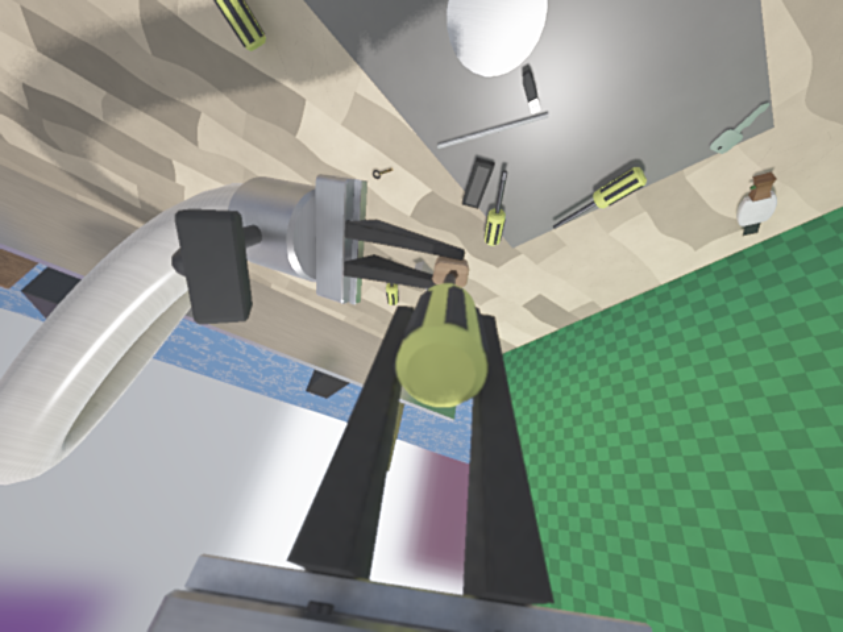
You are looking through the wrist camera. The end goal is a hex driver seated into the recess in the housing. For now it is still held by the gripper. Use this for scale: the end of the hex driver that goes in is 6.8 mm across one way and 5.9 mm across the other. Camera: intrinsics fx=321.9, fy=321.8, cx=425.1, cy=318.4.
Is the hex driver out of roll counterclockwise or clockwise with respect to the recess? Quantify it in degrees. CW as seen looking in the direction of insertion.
Can't tell exactly from this view: probably between 3° clockwise and 27° counterclockwise. I'd look again from closer, or from another side.
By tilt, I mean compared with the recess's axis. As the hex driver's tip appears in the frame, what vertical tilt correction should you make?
Tip tilted up
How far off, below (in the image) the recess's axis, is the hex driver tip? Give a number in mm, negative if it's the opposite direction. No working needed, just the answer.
-3.4
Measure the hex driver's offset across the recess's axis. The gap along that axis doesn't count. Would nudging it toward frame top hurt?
Yes
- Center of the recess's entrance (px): (453, 274)
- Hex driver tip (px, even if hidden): (449, 278)
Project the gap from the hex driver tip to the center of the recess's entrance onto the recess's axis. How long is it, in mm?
Can't tell exactly when looking along the axis: roughly 12 to 34 mm. A side view would settle it.
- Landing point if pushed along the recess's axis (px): (450, 269)
